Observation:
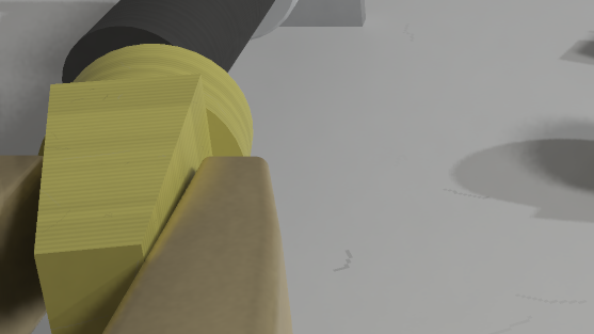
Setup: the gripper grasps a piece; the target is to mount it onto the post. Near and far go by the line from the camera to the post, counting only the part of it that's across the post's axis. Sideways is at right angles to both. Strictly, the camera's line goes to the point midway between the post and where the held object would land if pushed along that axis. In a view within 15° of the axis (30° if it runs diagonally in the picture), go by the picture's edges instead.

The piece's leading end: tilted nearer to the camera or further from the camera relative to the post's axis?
further
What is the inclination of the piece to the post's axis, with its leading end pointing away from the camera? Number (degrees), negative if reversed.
7
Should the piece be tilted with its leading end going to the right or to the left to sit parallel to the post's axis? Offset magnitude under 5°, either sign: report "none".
right
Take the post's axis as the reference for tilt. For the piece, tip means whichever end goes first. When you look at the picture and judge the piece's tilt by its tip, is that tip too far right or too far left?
The tip is too far left.
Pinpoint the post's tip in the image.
(131, 90)
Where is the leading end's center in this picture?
(158, 128)
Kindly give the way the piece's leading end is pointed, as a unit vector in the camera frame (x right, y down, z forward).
[-0.17, -0.40, 0.90]
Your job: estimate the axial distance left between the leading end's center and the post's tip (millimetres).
11.4 mm
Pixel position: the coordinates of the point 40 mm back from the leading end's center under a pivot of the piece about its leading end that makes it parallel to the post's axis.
(29, 308)
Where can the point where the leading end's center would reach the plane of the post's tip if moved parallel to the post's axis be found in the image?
(184, 91)
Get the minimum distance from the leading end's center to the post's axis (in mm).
7.6 mm
